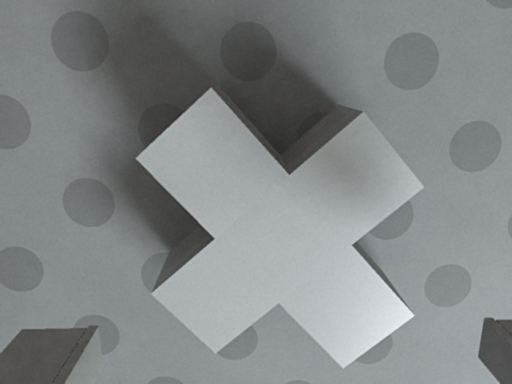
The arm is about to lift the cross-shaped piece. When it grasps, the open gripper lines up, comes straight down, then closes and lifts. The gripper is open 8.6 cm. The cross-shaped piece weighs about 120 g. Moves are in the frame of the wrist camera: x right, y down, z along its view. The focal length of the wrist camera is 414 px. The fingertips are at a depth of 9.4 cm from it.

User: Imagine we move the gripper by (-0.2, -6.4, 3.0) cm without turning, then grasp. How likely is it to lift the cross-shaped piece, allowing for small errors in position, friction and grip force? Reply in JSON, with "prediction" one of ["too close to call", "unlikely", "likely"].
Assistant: {"prediction": "unlikely"}

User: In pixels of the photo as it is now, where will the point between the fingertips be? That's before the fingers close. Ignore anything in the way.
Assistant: (277, 89)

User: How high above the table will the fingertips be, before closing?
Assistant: 1.7 cm
